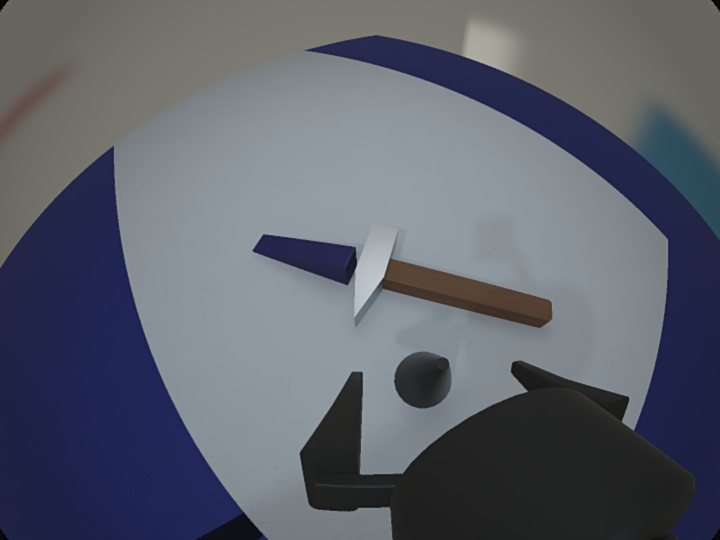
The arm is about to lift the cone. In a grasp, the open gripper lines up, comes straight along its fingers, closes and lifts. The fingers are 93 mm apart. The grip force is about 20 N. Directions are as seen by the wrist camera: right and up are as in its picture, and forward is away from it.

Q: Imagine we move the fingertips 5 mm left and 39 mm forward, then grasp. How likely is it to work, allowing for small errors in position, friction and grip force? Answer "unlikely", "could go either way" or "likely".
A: could go either way

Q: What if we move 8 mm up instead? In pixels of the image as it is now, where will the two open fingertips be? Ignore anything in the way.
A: (363, 365) and (512, 356)

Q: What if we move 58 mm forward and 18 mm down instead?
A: (362, 370) and (474, 365)
